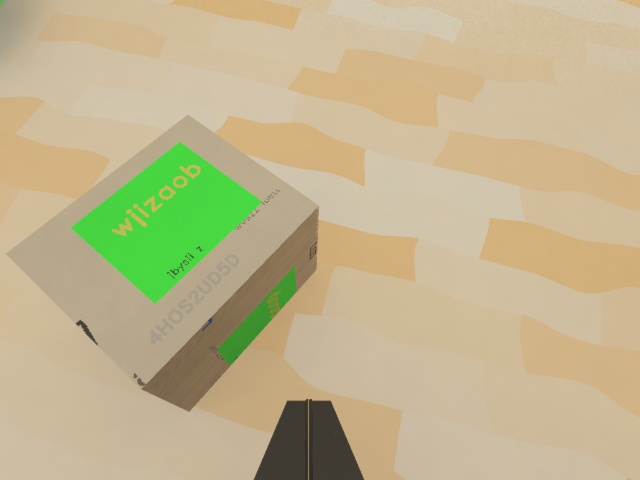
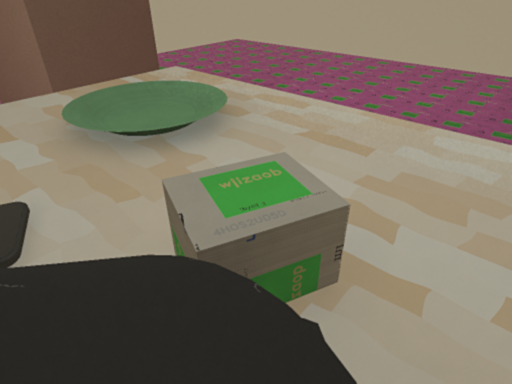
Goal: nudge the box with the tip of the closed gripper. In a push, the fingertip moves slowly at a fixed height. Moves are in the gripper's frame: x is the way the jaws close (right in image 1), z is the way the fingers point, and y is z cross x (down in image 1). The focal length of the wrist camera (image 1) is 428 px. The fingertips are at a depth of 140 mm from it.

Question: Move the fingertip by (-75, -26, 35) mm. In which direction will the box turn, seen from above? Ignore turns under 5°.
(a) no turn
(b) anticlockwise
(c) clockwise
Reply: c
